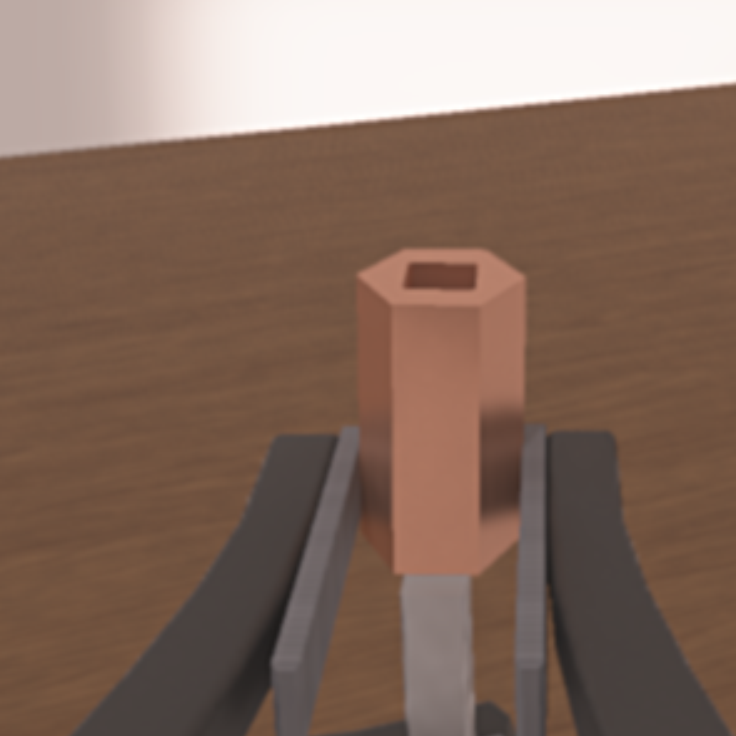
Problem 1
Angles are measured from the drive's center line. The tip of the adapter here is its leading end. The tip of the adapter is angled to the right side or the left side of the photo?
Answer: It is angled to the left side.
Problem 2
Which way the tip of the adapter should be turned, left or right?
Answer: It should be turned to the right.
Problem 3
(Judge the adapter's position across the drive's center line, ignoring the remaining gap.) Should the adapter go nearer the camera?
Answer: No
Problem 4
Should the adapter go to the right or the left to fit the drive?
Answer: It should go to the left.
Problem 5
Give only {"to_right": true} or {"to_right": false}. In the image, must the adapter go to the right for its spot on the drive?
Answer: {"to_right": false}
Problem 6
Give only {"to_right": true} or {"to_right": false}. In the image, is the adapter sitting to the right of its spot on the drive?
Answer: {"to_right": true}
